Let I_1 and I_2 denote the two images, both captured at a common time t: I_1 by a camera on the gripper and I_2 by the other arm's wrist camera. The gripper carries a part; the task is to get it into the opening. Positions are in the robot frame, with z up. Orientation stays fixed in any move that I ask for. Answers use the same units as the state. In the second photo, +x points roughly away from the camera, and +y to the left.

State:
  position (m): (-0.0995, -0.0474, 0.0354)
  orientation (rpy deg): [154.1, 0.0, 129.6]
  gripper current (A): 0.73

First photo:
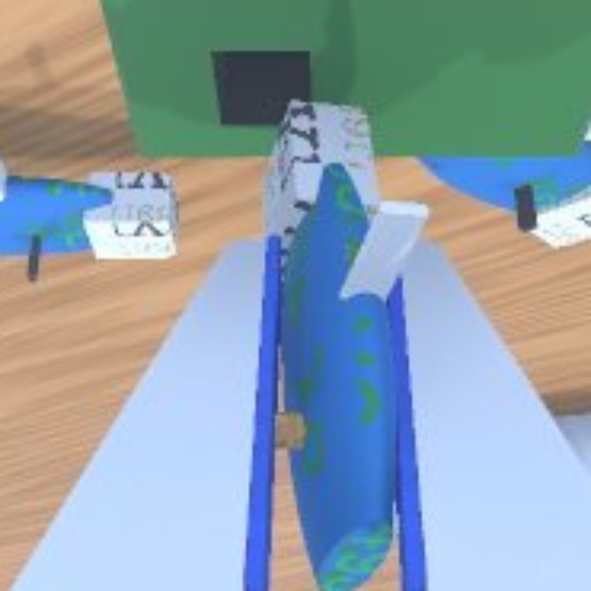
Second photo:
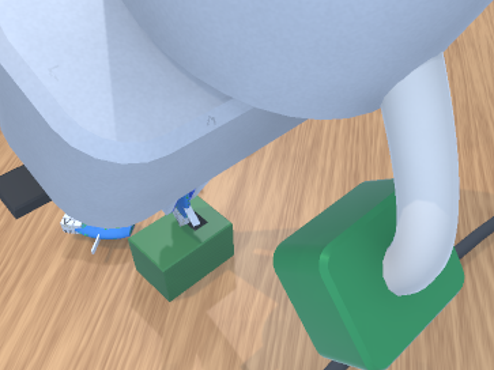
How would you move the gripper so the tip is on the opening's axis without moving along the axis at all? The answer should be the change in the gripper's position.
(0.0002, -0.0045, 0.0000)
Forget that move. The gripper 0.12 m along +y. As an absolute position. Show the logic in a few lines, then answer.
Now at (-0.0995, -0.0474, 0.0354)
Move by (0.0000, 0.1200, 0.0000)
x: -0.0995 + 0.0000 = -0.0995
y: -0.0474 + 0.1200 = 0.0726
z: 0.0354 + 0.0000 = 0.0354
Answer: (-0.0995, 0.0726, 0.0354)
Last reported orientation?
[154.1, 0.0, 129.6]
